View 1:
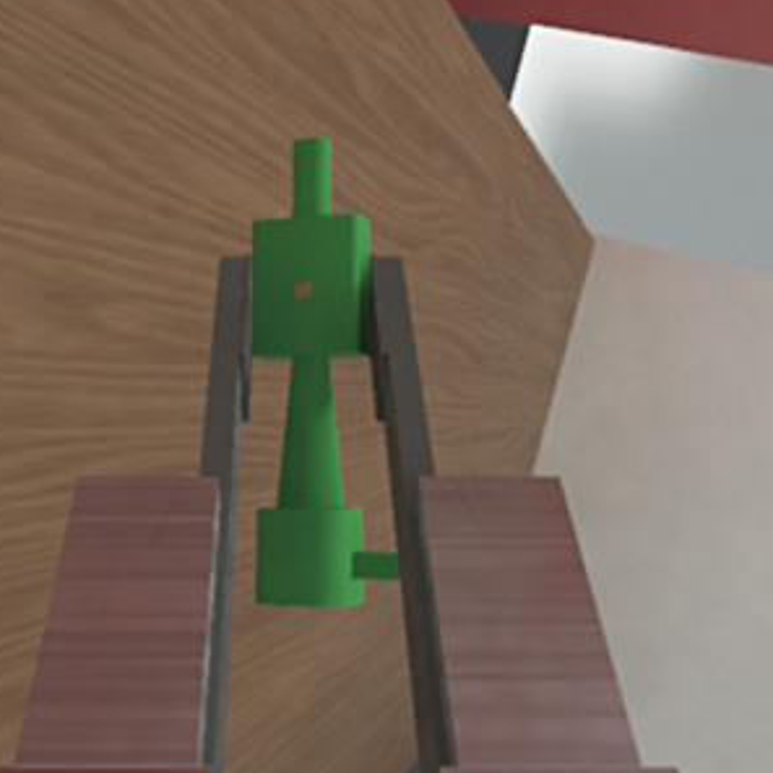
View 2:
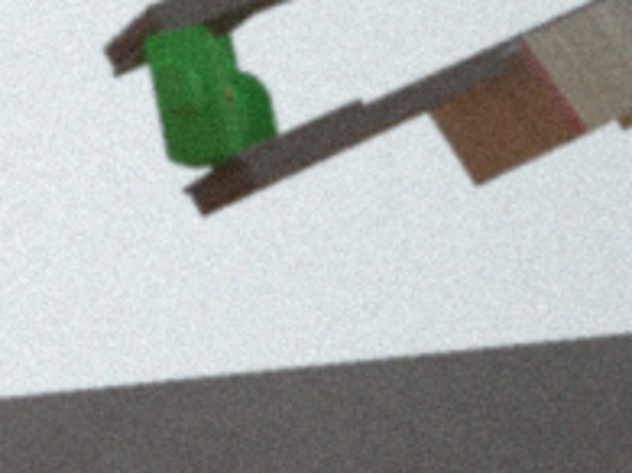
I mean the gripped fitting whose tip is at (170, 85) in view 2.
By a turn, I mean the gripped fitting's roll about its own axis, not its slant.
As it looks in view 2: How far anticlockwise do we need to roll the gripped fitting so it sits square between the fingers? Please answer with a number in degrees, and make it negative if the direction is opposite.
19
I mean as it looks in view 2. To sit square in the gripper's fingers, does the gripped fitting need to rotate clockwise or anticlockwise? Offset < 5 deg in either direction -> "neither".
anticlockwise
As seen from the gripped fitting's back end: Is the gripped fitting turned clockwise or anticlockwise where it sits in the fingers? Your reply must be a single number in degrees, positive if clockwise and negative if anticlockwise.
-19
